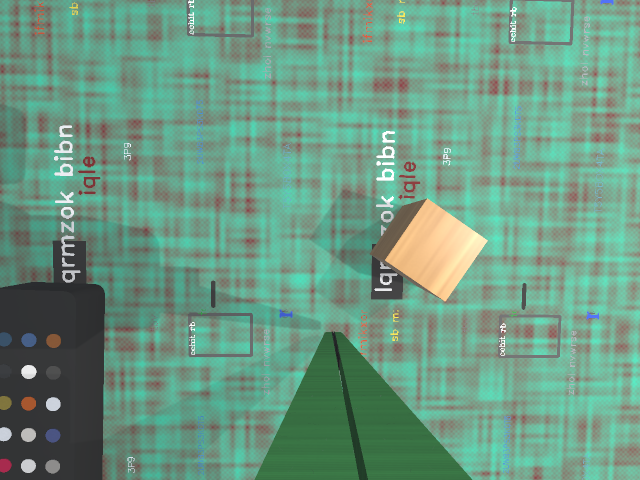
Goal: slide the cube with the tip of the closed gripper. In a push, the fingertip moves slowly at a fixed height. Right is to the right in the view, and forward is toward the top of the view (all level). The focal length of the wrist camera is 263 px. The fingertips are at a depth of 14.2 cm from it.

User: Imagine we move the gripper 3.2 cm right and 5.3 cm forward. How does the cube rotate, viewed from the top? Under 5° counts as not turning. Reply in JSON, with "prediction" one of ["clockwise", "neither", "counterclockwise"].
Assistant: {"prediction": "clockwise"}

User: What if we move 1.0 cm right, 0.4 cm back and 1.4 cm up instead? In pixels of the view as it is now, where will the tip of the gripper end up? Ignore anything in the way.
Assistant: (354, 353)

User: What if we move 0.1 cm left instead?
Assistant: (331, 335)
